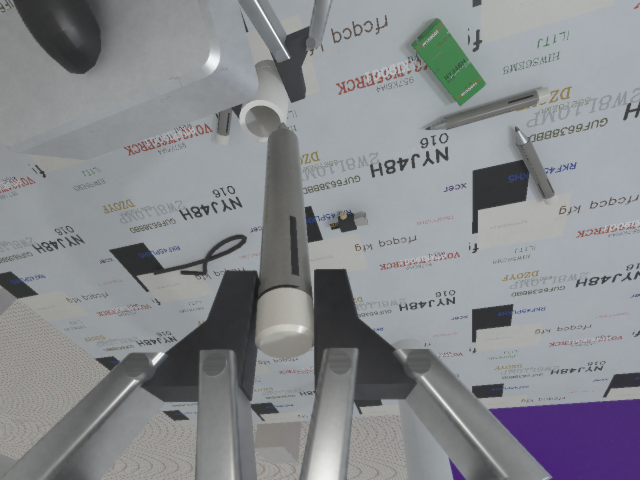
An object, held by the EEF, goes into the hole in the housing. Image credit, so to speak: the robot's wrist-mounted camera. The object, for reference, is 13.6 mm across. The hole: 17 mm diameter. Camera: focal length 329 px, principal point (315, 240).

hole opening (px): (263, 122)
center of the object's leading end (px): (282, 123)
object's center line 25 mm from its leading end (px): (283, 148)
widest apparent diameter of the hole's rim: 37 px
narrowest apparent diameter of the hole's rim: 31 px
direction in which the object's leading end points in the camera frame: [-0.08, -0.68, 0.73]
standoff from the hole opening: 0.3 mm
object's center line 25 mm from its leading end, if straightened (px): (279, 155)
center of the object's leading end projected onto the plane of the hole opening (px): (283, 123)

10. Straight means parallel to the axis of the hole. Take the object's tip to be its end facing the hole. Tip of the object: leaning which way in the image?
Left

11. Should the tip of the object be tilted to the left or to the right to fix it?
The tip should be tilted to the right.

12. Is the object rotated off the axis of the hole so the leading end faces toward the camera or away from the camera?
away
